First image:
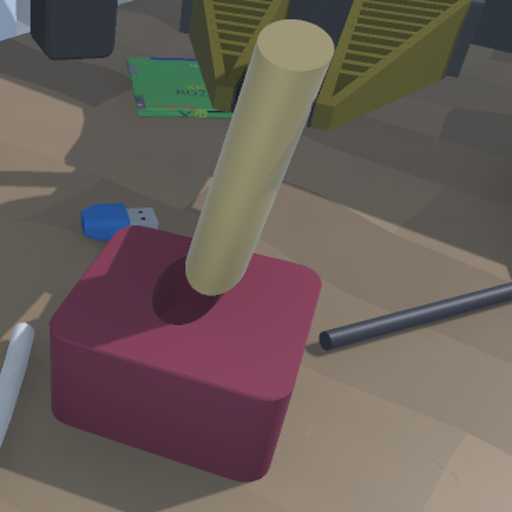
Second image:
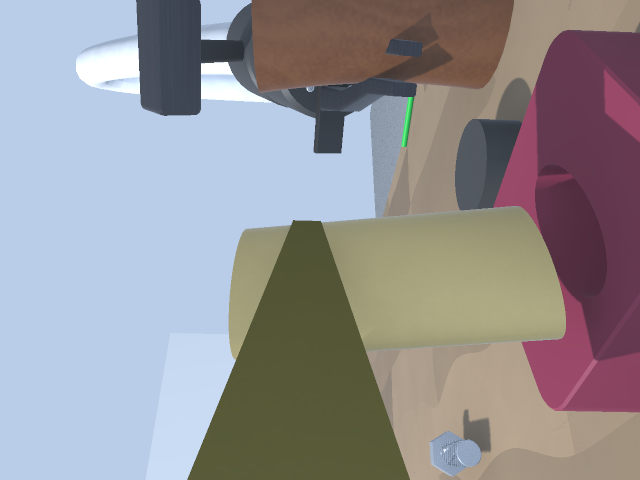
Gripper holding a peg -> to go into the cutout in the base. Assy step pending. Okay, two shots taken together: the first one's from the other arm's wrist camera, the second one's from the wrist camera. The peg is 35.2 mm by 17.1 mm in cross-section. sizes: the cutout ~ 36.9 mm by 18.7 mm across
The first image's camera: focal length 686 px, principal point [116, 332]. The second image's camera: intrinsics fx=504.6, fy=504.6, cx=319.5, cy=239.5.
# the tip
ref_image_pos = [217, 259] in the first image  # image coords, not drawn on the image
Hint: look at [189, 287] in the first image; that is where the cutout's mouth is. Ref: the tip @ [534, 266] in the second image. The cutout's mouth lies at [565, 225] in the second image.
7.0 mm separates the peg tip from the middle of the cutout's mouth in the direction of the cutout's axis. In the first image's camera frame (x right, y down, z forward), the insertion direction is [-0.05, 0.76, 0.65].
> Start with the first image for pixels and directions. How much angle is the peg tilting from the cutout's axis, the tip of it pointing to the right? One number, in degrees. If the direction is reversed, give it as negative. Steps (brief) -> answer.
Tip at [217, 259]
50 mm back along its center line: [277, 94]
If it were straight, that would be at [247, 86]
The difference has a component of 31.2 px to the right
At about 4.24 px/mm, that's 31.2 / 4.24 = 7.4 mm
Its tail end leans asin(7.4 / 50) = 9° that way, so its tip points to the left
=> -9
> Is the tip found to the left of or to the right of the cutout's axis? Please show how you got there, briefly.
Tip at [217, 259], cutout at [189, 287]
Gap along the axis ≈ 7.0 mm
Pushed straight in, it lands at [214, 279]
Its miss has a component of 23.9 px to the right
Scale that way ≈ 3.46 px/mm
Offset = 23.9 / 3.46 = 6.9 mm
=> Right
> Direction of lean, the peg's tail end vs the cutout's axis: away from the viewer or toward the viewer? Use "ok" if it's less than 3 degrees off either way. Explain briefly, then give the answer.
If it were straight, the peg would be seen about 57° from end-on
It's seen about 56° from end-on
Its tail end leans 57 - 56 = 1° toward the viewer, so its tip points away from the viewer
=> ok
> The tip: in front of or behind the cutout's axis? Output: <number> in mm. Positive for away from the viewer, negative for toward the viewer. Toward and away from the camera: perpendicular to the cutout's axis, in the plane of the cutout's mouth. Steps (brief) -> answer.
The first image: tip at [217, 259], cutout at [189, 287]
The second image: tip at [534, 266], cutout at [565, 225]
Let g be the gap along the axis, d the offset away from the first image's camera, and s the offset to the right in the first image
s ≈ 6.9 mm
In the first image it looks 8.9 mm out along the axis: 0.81 g + 0.59 d - 0.01 s = 8.9
In the second image it looks 5.5 mm out along the axis: 0.89 g - 0.4 d + 0.22 s = 5.5
Solving: g = 7.0 mm, d = 5.6 mm
=> +5.6
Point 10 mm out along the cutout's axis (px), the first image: [193, 258]
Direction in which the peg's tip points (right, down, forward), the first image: [-0.18, 0.71, 0.68]
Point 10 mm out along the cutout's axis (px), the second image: [519, 224]
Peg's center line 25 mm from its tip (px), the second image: [414, 275]
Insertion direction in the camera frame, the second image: [1.00, 0.03, 0.03]
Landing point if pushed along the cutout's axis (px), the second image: [567, 267]
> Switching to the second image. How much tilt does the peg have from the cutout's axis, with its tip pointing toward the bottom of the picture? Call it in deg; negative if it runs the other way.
-6
